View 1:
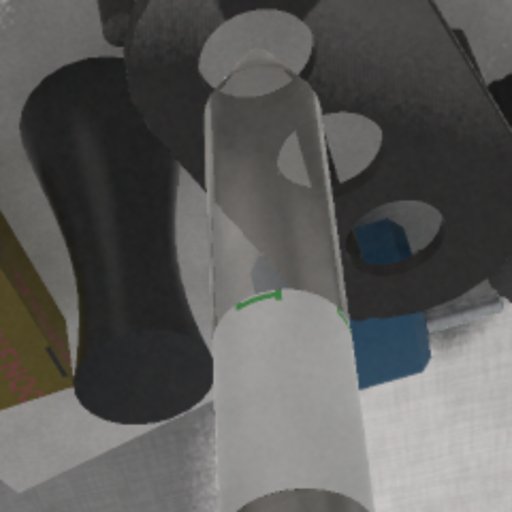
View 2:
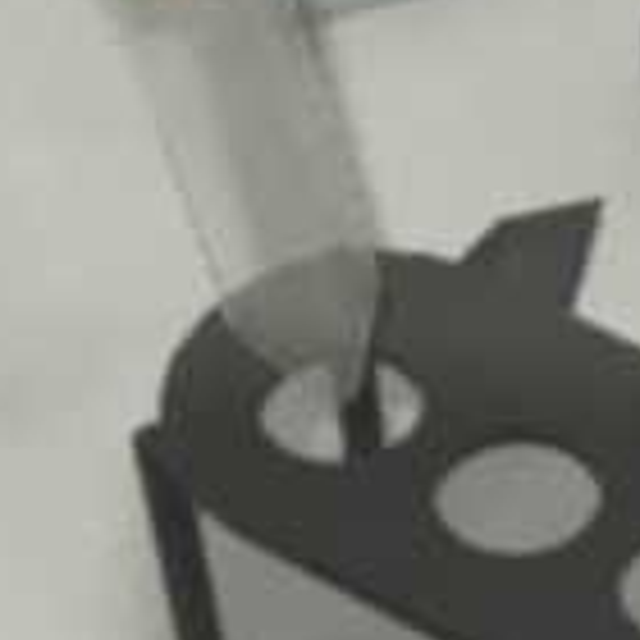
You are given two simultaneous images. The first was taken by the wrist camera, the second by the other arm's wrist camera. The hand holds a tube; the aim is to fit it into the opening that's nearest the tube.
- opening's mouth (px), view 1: (257, 61)
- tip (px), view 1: (257, 60)
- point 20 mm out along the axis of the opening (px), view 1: (285, 163)
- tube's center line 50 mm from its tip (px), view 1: (279, 316)
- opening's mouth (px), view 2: (341, 400)
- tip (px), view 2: (337, 394)
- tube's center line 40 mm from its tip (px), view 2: (221, 67)
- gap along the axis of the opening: 0 mm
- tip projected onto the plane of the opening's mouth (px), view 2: (337, 397)
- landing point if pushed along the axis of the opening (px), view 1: (256, 58)
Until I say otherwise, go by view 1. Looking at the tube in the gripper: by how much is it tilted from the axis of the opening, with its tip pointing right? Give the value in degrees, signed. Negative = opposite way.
6
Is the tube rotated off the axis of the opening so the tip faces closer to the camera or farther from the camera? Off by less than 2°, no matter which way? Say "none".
farther
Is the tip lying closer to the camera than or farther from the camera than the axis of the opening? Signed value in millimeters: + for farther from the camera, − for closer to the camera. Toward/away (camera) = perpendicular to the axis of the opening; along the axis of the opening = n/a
0
